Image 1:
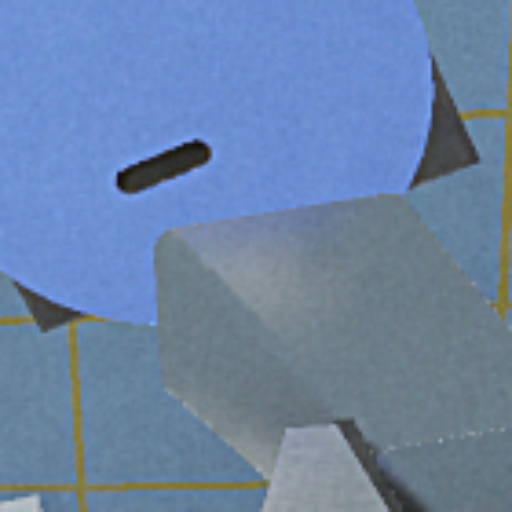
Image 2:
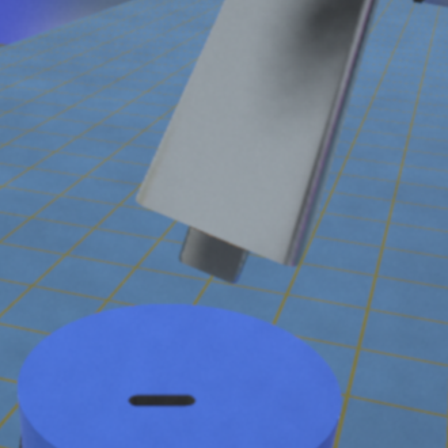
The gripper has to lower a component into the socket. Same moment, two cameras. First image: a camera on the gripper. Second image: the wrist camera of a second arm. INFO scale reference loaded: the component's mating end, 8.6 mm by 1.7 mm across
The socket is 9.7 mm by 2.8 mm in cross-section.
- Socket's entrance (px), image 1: (163, 167)
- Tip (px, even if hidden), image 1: (246, 254)
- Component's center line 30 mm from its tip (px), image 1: (428, 445)
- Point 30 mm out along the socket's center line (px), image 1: (204, 339)
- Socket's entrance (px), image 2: (162, 400)
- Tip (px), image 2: (207, 271)
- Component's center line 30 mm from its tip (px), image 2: (294, 32)
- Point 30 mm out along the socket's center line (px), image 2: (171, 202)
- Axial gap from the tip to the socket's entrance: 21 mm
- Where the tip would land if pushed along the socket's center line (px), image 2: (197, 399)
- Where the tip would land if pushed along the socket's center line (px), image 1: (212, 146)
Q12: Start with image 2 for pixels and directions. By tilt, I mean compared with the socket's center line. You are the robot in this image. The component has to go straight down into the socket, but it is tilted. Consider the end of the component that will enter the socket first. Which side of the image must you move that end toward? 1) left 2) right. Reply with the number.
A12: 2
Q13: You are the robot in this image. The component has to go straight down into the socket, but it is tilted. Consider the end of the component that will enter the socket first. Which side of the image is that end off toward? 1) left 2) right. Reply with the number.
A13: 1
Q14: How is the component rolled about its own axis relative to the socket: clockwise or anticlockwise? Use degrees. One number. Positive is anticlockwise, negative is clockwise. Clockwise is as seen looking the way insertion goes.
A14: -22.2
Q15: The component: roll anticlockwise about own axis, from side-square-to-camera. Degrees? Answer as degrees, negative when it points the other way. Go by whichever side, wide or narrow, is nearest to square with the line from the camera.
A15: -6.7
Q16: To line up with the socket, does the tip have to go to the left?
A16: Yes
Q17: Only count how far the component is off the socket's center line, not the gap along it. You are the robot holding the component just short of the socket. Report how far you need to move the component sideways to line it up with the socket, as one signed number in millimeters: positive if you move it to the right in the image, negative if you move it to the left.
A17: -5 mm
